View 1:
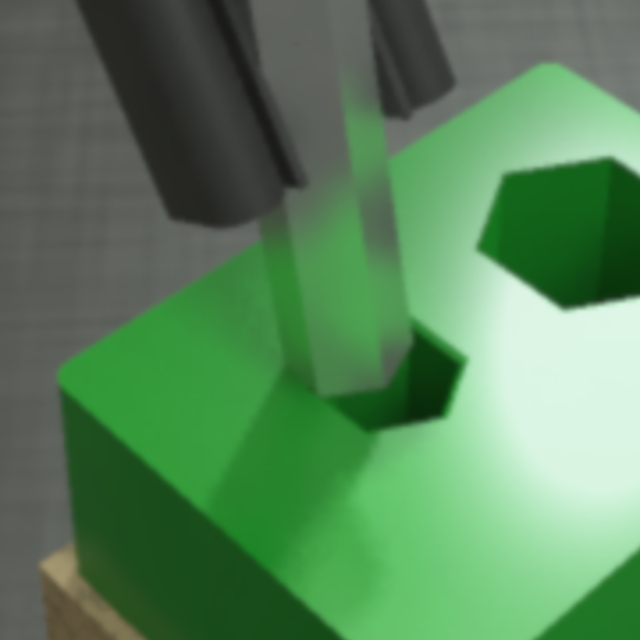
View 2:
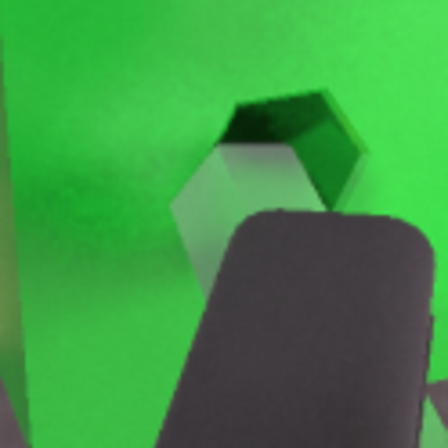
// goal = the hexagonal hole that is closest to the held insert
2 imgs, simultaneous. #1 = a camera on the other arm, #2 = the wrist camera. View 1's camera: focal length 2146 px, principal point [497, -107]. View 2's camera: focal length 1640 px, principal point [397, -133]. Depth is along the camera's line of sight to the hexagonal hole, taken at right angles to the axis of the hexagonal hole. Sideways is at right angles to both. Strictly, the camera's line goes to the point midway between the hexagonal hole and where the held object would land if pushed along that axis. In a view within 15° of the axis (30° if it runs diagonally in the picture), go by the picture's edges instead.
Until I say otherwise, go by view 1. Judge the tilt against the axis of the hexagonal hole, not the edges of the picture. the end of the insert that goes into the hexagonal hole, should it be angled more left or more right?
left
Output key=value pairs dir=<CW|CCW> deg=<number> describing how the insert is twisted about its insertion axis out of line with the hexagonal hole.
dir=CW deg=9
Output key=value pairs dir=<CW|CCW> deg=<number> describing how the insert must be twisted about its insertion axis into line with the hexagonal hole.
dir=CCW deg=9
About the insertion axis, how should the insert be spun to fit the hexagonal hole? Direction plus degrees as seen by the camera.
CCW 9°
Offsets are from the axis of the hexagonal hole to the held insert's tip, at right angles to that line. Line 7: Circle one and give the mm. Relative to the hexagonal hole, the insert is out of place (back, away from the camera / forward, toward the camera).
Back, away from the camera, 1.8 mm
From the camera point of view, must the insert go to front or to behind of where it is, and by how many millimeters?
To front, 1.8 mm
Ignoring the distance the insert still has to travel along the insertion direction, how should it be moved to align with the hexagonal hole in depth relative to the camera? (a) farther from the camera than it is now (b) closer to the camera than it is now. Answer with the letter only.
b
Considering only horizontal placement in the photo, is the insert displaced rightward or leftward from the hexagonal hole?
It's displaced leftward.
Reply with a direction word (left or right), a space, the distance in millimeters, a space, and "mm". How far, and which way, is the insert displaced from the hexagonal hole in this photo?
left 4.4 mm
